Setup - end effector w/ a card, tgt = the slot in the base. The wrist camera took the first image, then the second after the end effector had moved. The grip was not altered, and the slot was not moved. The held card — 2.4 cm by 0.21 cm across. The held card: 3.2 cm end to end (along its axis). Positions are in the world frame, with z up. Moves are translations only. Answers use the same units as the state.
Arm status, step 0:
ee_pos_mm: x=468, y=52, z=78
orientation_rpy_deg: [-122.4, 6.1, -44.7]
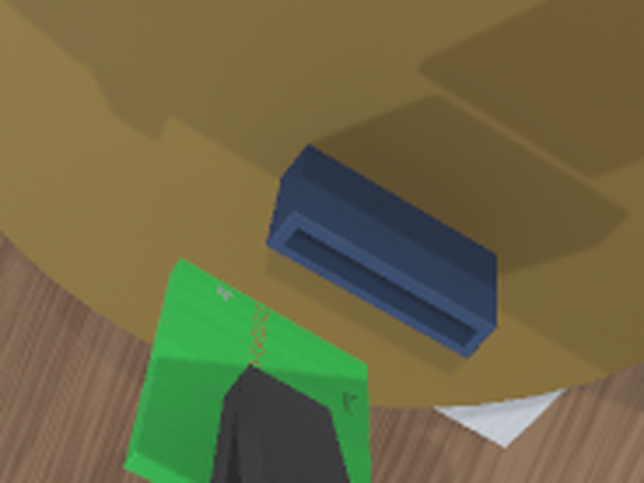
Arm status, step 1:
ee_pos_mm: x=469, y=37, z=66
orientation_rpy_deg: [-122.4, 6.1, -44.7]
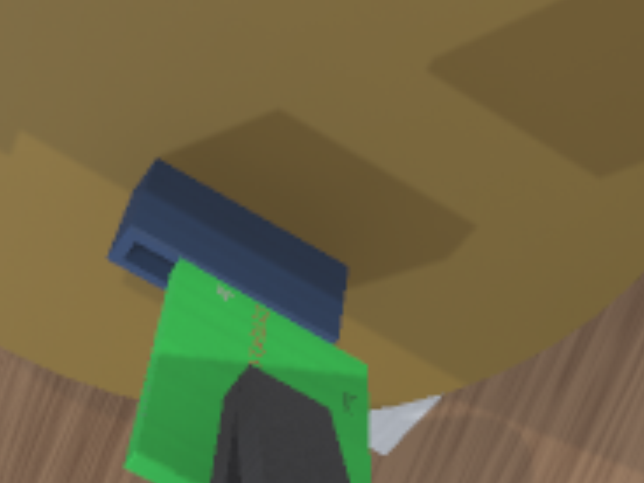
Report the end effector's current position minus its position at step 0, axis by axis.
x=1, y=-15, z=-12
